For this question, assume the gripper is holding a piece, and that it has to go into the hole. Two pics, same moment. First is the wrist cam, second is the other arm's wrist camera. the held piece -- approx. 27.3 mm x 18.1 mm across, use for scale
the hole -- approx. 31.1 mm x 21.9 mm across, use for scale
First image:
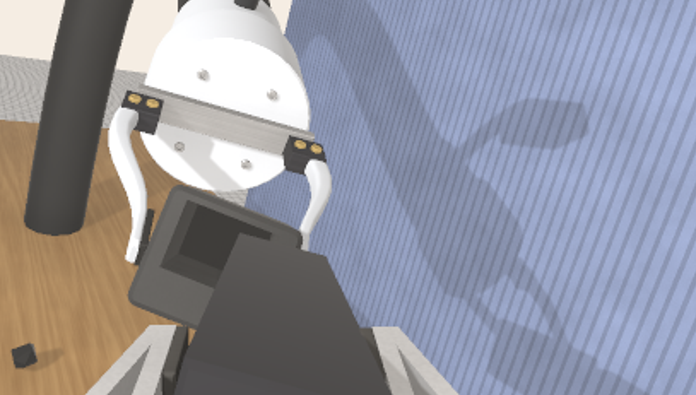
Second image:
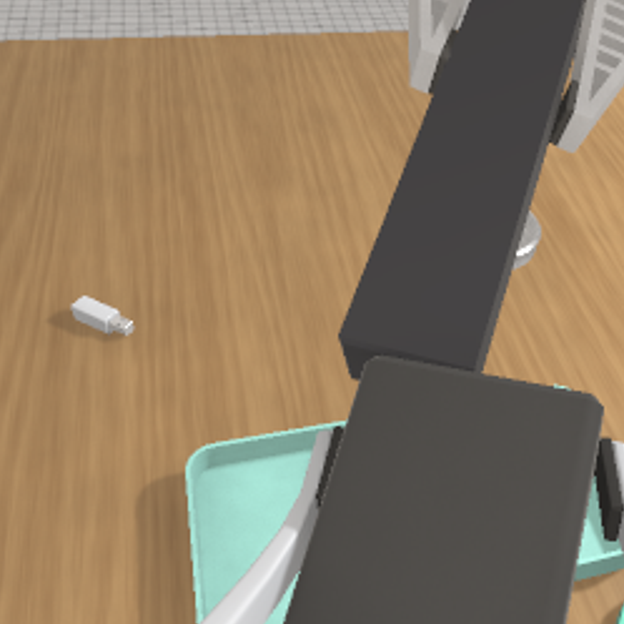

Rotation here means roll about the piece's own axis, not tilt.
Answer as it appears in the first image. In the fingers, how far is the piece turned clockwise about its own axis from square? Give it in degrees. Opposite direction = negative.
14.4
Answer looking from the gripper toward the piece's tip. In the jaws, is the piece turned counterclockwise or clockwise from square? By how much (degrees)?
Clockwise, 14.4°
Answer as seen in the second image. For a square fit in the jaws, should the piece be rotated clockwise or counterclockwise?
Clockwise
